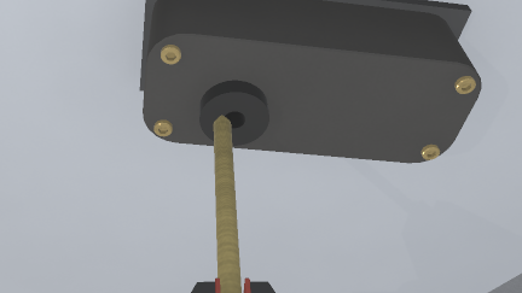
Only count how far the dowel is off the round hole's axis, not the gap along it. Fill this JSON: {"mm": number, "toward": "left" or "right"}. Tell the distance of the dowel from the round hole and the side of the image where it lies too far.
{"mm": 3, "toward": "left"}
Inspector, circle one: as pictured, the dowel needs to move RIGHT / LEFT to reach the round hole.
Right
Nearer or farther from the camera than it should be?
nearer
